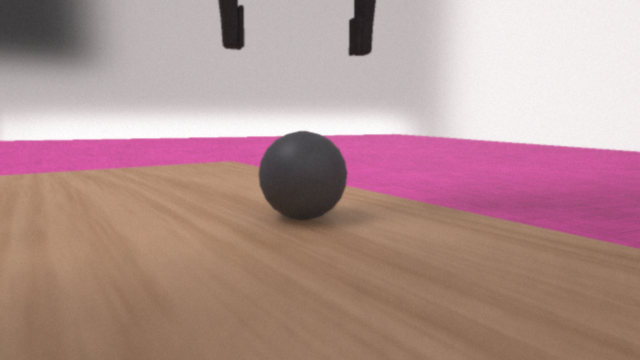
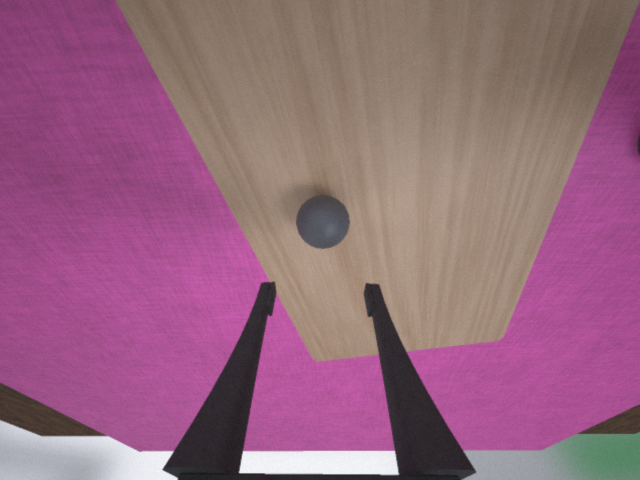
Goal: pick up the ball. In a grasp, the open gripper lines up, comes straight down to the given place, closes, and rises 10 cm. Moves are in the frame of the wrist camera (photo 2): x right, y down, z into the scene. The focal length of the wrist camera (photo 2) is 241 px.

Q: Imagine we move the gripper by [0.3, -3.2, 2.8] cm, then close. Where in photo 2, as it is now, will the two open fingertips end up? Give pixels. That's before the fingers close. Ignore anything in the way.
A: [287, 233] and [361, 235]

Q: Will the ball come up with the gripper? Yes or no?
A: No

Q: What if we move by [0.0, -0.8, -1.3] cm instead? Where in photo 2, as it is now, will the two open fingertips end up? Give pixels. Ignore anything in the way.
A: [271, 276] and [368, 278]

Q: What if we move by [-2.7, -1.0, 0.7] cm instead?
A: [234, 269] and [319, 270]

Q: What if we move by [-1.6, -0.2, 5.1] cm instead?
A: [267, 272] and [332, 273]

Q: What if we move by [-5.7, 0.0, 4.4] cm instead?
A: [212, 275] and [281, 276]

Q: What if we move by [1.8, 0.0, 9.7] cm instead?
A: [311, 267] and [364, 268]

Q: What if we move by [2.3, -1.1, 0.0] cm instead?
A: [313, 268] and [402, 269]

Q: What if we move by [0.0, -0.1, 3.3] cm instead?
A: [284, 276] and [356, 277]

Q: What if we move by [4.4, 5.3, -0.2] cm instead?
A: [350, 375] and [439, 377]
